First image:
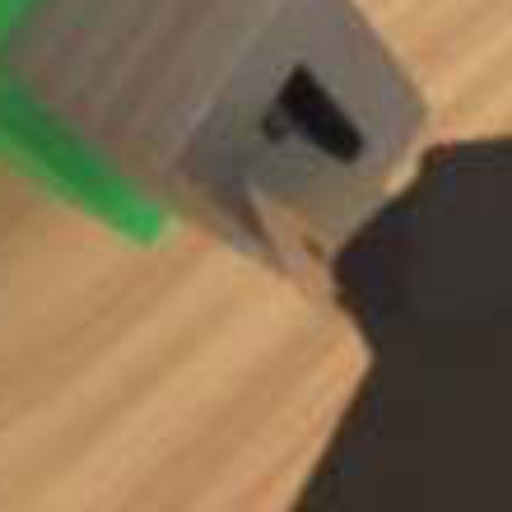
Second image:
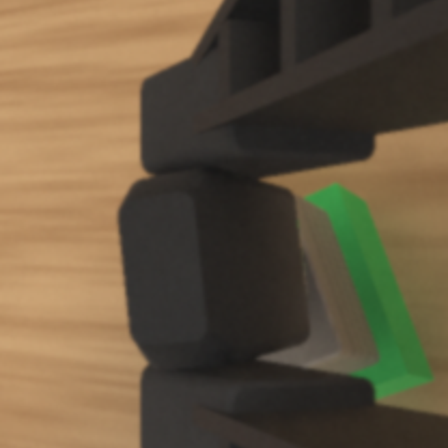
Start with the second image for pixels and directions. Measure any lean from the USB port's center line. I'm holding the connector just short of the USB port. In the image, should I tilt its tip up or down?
Down
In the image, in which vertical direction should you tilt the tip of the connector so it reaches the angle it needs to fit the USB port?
Down
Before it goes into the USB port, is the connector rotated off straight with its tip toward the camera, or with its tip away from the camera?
It's rotated with its tip away from the camera.
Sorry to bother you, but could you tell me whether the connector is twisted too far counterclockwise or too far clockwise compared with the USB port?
Clockwise
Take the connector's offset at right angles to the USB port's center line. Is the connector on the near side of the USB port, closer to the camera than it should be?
Yes
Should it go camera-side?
No.
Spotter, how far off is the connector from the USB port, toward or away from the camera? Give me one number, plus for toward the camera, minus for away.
+3.9 mm
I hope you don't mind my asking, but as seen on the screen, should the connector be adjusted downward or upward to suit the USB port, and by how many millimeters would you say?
Downward, 3.6 mm
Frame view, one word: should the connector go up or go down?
down
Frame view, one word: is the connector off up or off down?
up
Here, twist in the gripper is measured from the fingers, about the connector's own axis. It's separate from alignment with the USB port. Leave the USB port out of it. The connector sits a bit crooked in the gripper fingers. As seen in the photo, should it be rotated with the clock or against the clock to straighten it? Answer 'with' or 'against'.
with
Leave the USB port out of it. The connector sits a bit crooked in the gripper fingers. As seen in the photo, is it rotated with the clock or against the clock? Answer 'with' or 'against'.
against
